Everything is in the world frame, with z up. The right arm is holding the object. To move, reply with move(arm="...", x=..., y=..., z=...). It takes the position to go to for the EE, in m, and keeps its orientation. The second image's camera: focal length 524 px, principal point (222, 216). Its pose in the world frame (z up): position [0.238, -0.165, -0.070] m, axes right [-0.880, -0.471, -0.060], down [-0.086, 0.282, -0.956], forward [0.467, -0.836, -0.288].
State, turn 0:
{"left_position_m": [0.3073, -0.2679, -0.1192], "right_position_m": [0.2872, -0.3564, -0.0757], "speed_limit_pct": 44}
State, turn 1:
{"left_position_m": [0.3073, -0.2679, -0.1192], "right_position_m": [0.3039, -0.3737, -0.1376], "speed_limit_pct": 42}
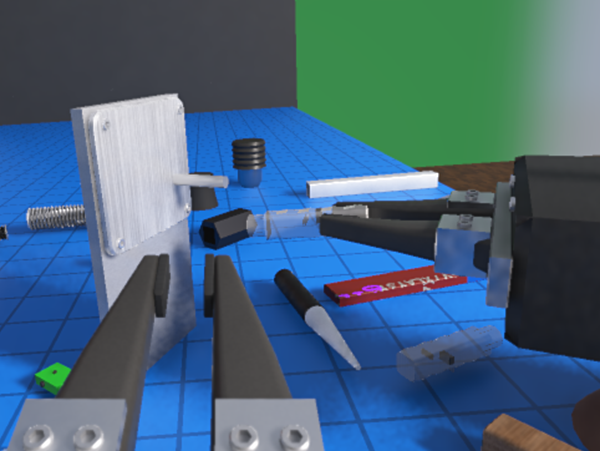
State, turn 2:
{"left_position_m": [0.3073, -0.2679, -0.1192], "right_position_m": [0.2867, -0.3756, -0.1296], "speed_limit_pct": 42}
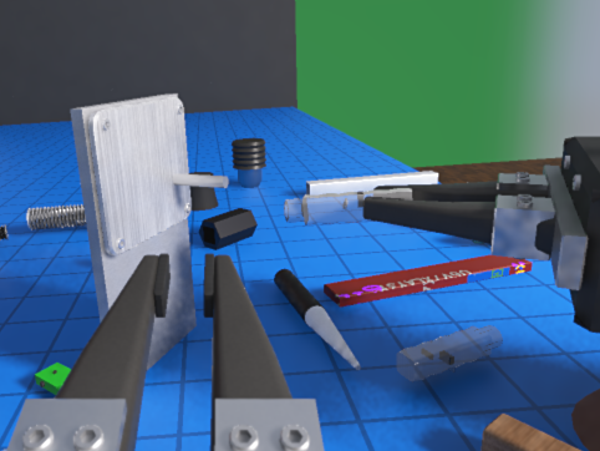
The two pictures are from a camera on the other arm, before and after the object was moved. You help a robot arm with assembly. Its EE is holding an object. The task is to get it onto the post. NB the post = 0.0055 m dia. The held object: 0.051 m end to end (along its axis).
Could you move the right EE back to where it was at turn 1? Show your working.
Now at [0.2867, -0.3756, -0.1296]
Move by [0.0172, 0.0019, -0.0080]
x: 0.2867 + 0.0172 = 0.3039
y: -0.3756 + 0.0019 = -0.3737
z: -0.1296 - 0.0080 = -0.1376
Final answer: move(arm="right", x=0.3039, y=-0.3737, z=-0.1376)
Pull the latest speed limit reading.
42%
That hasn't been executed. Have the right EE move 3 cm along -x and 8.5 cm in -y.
move(arm="right", x=0.2567, y=-0.4606, z=-0.1296)
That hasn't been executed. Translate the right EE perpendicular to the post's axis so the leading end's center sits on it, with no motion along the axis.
move(arm="right", x=0.2867, y=-0.3755, z=-0.1183)
